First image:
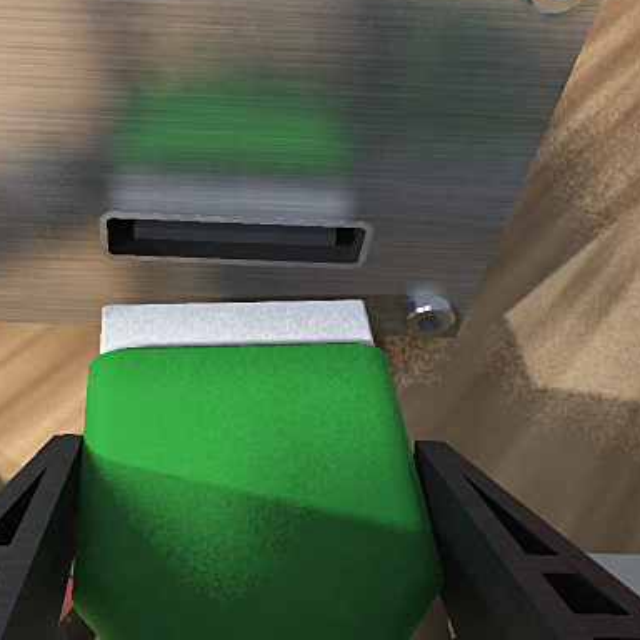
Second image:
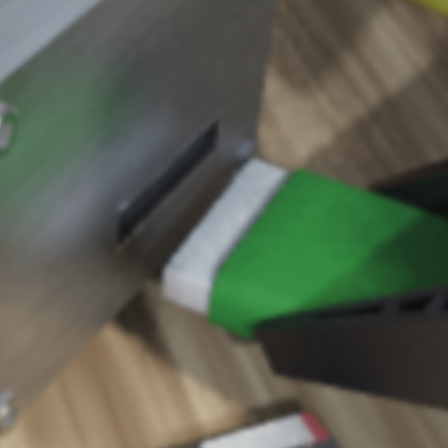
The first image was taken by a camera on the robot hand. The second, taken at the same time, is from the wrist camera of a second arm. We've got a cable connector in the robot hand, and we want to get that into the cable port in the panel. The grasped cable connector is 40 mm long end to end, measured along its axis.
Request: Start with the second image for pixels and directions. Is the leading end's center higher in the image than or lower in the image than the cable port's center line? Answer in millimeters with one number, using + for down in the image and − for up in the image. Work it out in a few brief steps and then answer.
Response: Leading end at (208, 225), cable port at (170, 179)
Gap along the axis ≈ 7.8 mm
Pushed straight in, it lands at (167, 208)
Its miss has a component of 27.7 px down in the image
Scale that way ≈ 6.29 px/mm
Offset = 27.7 / 6.29 = 4.4 mm
Answer: 4.4

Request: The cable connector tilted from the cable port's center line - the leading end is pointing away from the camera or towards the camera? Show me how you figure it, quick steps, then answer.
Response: If it were straight, the cable connector would be seen about 70° from end-on
It's seen about 73° from end-on
Its back end leans 73 - 70 = 3° away from the camera, so its leading end points towards the camera
Answer: towards

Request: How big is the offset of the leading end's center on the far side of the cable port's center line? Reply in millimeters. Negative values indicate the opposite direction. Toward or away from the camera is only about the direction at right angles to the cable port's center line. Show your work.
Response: The second image: leading end at (208, 225), cable port at (170, 179)
The first image: leading end at (233, 317), cable port at (235, 241)
Let g be the gap along the axis, d the offset away from the second image's camera, and s the offset downward in the second image
s ≈ 4.4 mm
In the second image it looks 8.6 mm out along the axis: 0.93 g + 0.37 d = 8.6
In the first image it looks -0.5 mm across the axis (right is positive): 0.7 d - 0.72 s = -0.5
Solving: g = 7.7 mm, d = 3.8 mm
Answer: 3.8

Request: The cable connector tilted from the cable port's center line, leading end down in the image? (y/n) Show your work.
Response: Leading end at (208, 225)
30 mm back along its center line: (378, 290)
If it were straight, that would be at (375, 295)
The difference has a component of 5.7 px up in the image
At about 6.57 px/mm, that's 5.7 / 6.57 = 0.9 mm
Its back end leans asin(0.9 / 30) = 2° that way, so its leading end points down in the image
Answer: yes

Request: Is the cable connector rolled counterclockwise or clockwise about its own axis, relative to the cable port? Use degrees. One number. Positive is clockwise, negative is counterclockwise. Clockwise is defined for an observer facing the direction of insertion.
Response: -2

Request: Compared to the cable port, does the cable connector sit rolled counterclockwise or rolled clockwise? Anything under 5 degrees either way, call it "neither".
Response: neither
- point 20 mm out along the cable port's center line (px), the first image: (238, 368)
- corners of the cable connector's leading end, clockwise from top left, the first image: (102, 304), (364, 298), (356, 330), (106, 336)
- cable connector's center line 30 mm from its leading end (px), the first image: (254, 551)
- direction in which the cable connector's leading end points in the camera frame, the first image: [-0.04, -0.71, 0.70]
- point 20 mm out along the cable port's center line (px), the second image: (279, 224)
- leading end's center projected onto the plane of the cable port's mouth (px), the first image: (232, 272)

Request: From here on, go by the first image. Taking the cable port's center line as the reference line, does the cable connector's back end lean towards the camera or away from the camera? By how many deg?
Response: away, 1 degree

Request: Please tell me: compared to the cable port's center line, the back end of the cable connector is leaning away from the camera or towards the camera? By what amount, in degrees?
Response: away, 1 degree
